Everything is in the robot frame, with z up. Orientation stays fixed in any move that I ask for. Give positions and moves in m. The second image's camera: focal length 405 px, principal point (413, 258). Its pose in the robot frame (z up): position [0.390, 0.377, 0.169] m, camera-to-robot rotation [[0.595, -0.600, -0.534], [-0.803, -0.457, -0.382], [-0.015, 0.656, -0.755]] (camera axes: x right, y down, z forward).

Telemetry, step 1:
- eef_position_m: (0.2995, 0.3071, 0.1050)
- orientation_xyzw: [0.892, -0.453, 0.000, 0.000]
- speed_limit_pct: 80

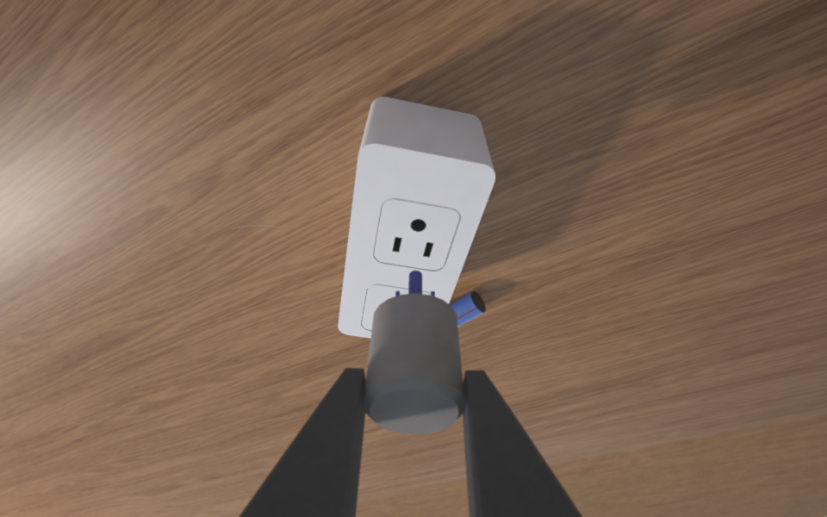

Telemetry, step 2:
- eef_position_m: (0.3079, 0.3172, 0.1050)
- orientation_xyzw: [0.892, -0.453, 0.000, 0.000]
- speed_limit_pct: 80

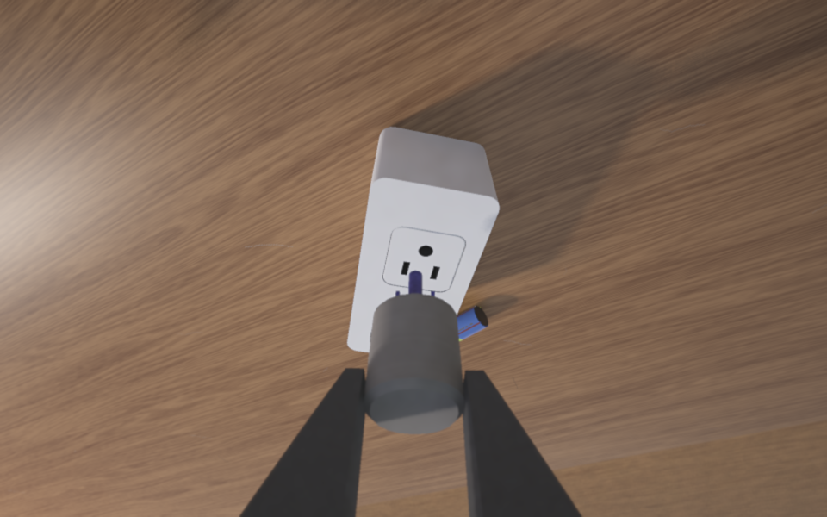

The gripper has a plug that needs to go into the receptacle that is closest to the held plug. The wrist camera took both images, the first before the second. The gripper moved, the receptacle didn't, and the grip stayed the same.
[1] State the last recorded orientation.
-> [0.892, -0.453, 0.000, 0.000]
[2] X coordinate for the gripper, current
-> 0.3079 m
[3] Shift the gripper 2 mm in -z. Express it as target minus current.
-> (0.0000, 0.0000, -0.0020)
